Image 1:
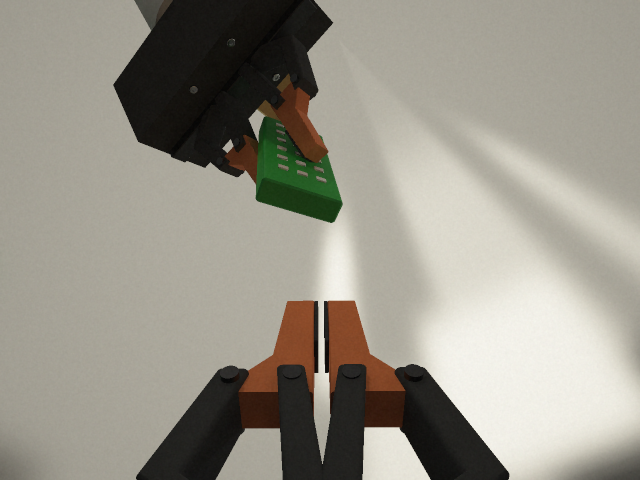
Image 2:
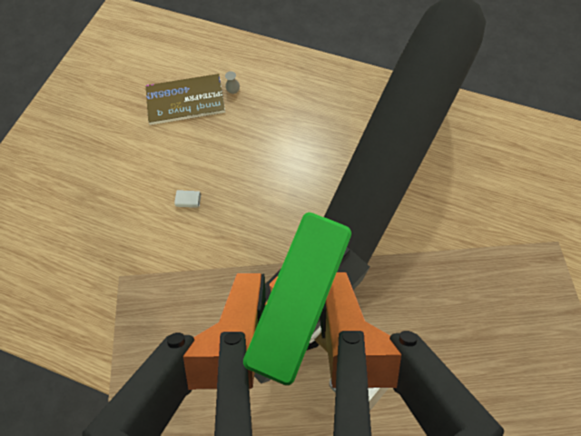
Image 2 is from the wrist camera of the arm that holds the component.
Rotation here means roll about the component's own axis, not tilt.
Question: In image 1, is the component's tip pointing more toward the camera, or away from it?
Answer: toward
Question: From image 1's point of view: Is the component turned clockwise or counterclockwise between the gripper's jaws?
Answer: counterclockwise
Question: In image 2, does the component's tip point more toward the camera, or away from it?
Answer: away
